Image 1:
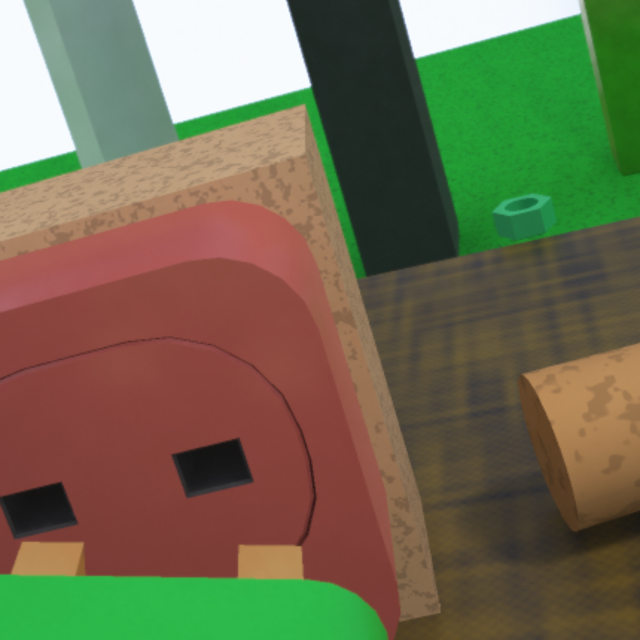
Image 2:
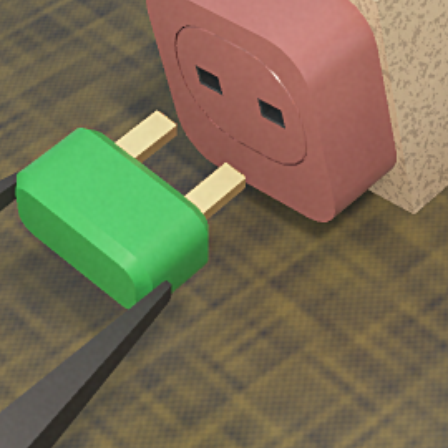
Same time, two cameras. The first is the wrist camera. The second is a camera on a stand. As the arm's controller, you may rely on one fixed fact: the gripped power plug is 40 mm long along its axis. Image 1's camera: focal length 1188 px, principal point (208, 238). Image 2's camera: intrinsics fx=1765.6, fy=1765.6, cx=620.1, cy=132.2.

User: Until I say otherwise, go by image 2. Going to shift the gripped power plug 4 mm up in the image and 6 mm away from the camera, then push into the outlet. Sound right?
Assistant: No. Twist the gripped power plug 16.9° counterclockwise, as seen from its tail end. Then make that move, and push it straight in.
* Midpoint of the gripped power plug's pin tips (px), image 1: (161, 558)
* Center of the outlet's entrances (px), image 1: (124, 489)
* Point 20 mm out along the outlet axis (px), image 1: (96, 590)
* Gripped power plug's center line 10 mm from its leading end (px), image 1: (153, 618)
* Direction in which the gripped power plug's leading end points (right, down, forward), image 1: [0.04, -0.31, 0.95]
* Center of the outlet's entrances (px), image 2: (239, 96)
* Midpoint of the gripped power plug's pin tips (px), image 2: (202, 147)
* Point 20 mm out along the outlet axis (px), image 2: (178, 142)
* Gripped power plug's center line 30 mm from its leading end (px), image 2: (107, 224)
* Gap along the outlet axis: 19 mm
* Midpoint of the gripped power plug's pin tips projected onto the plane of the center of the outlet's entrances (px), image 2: (259, 104)
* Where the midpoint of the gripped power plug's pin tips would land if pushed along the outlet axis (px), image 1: (180, 467)
